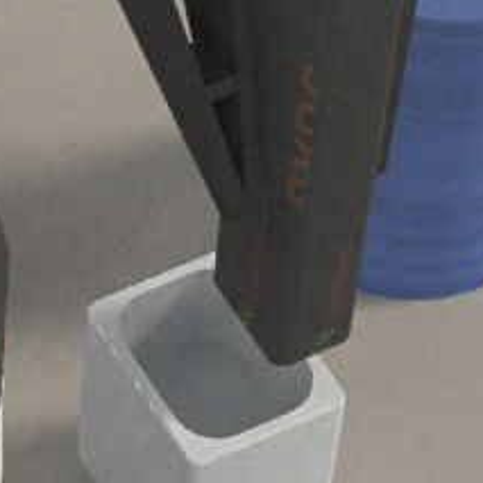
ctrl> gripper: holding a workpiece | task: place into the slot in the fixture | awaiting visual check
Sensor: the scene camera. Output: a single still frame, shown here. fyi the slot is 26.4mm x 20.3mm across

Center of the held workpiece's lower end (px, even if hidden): [281, 306]
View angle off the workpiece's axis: 37.8 deg
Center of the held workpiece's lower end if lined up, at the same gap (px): [218, 326]
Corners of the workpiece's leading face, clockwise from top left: [210, 275], [285, 244], [352, 337], [276, 370]
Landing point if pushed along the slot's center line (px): [277, 332]
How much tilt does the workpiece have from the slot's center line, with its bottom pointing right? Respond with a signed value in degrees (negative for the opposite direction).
0.1
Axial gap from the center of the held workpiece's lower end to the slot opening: 0.57 cm
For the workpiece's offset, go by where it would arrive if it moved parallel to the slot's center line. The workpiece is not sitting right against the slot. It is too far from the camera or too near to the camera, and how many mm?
Too far from the camera, by 4.5 mm.
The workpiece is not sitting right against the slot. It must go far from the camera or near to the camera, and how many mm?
Near to the camera, by 4.5 mm.
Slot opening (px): [215, 352]
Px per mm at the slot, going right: 7.5
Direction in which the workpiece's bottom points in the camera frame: [-0.01, 0.50, 0.87]
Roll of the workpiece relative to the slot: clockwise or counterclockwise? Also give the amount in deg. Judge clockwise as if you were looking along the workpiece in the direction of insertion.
0.0 deg
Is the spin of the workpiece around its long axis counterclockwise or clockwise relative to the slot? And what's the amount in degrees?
0.0 deg
